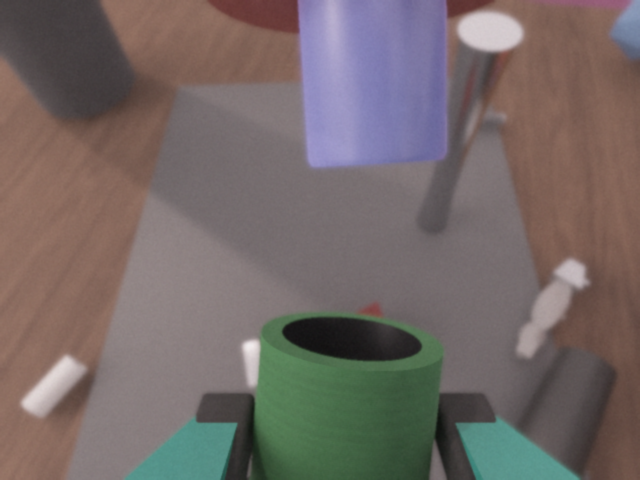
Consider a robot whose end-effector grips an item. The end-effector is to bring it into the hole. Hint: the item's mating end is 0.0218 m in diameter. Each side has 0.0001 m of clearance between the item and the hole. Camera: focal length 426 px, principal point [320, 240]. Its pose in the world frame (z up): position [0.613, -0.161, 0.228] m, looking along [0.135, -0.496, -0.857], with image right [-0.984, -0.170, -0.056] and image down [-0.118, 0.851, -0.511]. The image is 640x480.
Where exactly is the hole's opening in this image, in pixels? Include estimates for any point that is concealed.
[351, 335]
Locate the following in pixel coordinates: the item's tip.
[376, 163]
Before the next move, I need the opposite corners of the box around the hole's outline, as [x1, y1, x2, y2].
[281, 316, 421, 361]
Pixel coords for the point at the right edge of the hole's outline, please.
[421, 343]
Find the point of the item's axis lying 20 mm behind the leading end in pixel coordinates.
[371, 29]
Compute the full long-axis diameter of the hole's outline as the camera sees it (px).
141 px
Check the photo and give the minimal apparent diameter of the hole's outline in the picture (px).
42 px
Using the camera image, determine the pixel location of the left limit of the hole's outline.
[283, 327]
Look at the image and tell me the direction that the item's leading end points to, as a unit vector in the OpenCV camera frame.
[0.06, 0.98, 0.18]
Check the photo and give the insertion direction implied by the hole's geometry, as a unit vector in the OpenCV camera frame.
[-0.09, 0.99, 0.08]
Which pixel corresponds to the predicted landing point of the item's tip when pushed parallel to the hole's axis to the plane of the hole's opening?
[360, 330]
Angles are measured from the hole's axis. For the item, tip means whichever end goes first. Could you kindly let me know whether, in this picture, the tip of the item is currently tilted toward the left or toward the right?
The tip is tilted toward the right.
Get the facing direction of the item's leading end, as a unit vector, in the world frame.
[-0.15, 0.74, -0.66]
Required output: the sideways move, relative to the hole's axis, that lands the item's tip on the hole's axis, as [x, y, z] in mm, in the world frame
[1.2, 1.9, 2.6]
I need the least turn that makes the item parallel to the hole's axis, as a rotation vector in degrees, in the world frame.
[7, -4, -6]
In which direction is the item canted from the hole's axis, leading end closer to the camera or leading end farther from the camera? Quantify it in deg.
farther, 6.5 degrees
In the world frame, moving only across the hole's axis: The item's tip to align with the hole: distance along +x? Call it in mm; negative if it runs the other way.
1.2
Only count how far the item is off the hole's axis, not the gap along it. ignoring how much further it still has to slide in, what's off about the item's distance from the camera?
it's too far
